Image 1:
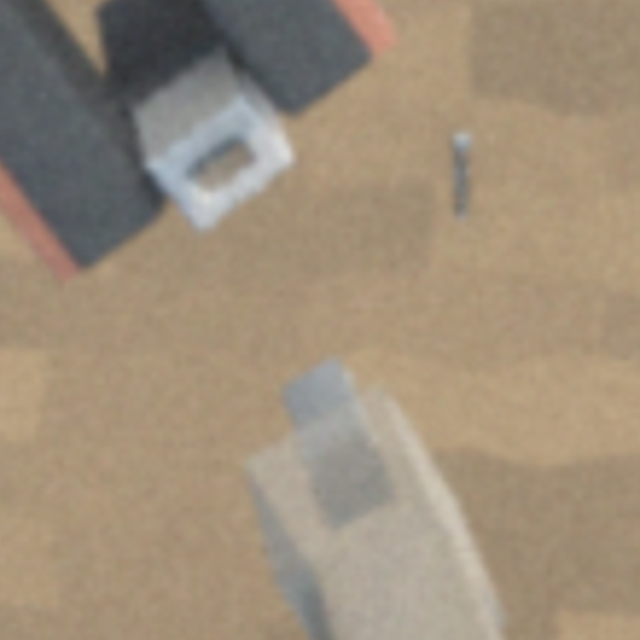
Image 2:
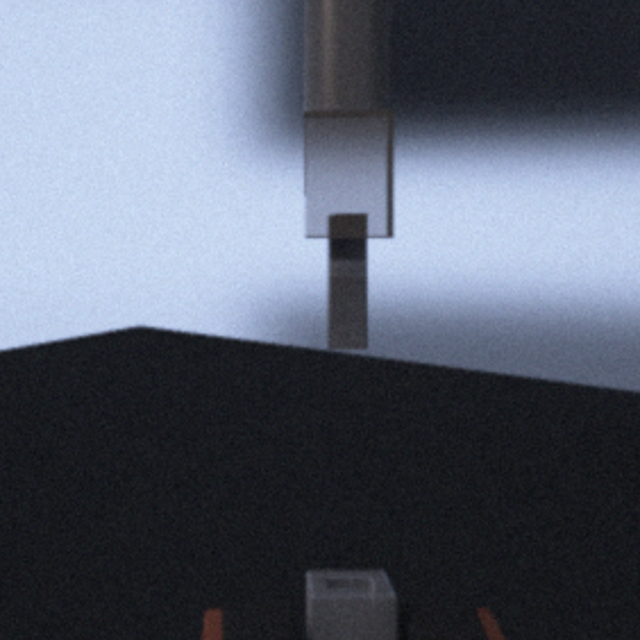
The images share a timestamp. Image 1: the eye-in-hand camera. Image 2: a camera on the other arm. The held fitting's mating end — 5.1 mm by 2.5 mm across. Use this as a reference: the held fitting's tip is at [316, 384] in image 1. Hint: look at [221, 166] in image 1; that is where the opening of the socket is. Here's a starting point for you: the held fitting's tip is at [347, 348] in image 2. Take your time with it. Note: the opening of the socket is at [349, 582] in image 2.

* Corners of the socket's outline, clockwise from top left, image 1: [182, 172], [237, 132], [259, 160], [205, 200]
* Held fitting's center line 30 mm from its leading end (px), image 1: [389, 597]
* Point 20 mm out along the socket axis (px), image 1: [247, 253]
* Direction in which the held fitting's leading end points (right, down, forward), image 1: [-0.07, -0.25, 0.97]
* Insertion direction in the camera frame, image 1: [-0.06, -0.22, 0.97]
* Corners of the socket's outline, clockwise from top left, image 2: [324, 576], [370, 576], [375, 587], [327, 587]
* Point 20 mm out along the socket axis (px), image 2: [349, 424]
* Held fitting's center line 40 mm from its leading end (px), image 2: [347, 41]
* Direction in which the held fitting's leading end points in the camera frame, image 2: [0.01, 1.00, 0.04]
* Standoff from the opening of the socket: 27.9 mm
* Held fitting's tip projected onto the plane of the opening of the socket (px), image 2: [347, 555]
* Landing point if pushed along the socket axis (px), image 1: [270, 247]

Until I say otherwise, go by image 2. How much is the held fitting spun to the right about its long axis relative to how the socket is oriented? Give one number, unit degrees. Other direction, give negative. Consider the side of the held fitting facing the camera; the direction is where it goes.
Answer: -6

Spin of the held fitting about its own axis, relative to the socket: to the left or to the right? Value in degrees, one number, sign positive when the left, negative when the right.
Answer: +6

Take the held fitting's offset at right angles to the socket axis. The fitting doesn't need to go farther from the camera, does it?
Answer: No, it doesn't.

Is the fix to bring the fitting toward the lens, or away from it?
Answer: Toward the lens, 8.5 mm.
